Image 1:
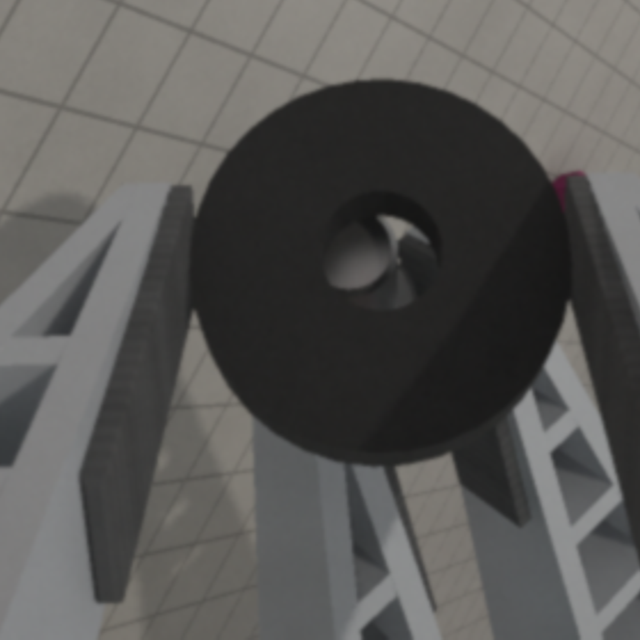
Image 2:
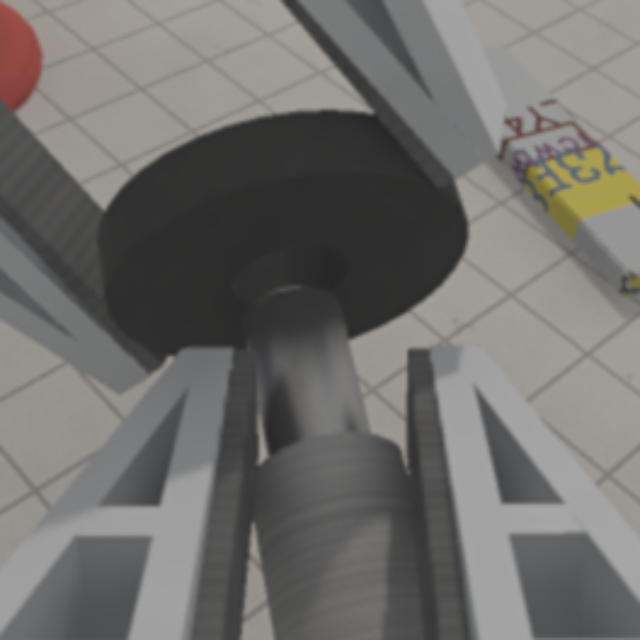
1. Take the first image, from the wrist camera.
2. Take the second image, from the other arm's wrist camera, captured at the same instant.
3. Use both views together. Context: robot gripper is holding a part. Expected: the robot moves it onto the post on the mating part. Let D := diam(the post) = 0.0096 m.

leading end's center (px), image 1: (380, 272)
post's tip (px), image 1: (349, 247)
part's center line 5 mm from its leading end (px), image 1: (381, 254)
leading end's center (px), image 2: (291, 277)
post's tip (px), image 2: (290, 308)
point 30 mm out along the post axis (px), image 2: (240, 79)
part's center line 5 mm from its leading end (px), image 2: (281, 233)
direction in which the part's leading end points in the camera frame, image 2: [0.21, 0.80, -0.57]
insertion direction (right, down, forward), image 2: [0.20, 0.77, -0.60]
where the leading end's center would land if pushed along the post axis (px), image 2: (293, 285)
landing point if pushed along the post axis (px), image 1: (380, 275)
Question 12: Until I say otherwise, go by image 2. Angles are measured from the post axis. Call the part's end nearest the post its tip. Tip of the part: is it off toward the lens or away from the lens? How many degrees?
Away from the lens, 3°
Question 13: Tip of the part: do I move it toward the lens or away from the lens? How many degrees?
Toward the lens, 3°
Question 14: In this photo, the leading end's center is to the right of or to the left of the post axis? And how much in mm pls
0.8 mm right
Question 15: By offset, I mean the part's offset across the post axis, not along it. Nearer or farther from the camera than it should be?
nearer
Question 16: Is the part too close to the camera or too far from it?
Too close
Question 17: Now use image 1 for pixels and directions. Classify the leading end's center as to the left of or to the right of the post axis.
right
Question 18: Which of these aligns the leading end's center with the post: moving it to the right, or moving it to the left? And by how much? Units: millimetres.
2.9 mm left
